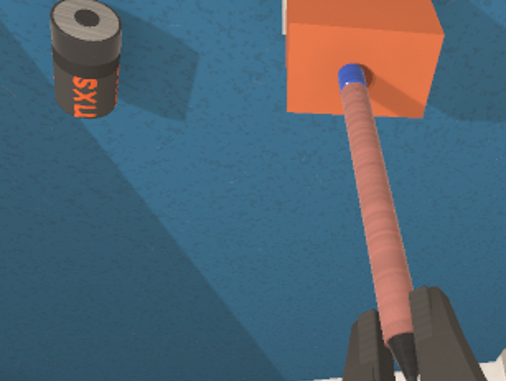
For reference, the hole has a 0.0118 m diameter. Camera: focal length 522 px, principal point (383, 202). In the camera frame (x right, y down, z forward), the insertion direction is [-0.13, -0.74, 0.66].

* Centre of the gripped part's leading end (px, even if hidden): (350, 73)
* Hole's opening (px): (356, 80)
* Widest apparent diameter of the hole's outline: 33 px
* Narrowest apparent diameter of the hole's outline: 27 px
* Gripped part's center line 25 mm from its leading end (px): (359, 119)
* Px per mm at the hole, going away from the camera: 2.3
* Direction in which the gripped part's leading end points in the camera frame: [-0.16, -0.76, 0.63]

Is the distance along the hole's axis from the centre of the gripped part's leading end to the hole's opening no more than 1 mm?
Yes
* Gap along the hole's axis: 0 mm
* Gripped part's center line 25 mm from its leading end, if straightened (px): (357, 117)
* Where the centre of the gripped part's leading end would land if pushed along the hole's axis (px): (350, 72)
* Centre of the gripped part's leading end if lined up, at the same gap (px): (356, 80)

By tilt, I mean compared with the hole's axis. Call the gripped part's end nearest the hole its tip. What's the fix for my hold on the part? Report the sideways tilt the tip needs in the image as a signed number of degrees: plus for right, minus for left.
1.6°

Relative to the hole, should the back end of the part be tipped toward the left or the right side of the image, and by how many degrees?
Toward the left side, 1.6 degrees

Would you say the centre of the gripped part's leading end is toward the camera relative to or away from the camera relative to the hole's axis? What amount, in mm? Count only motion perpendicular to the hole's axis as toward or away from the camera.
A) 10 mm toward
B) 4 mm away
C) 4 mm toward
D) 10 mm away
C

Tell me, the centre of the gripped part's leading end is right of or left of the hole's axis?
Left

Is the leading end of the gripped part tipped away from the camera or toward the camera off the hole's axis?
Toward
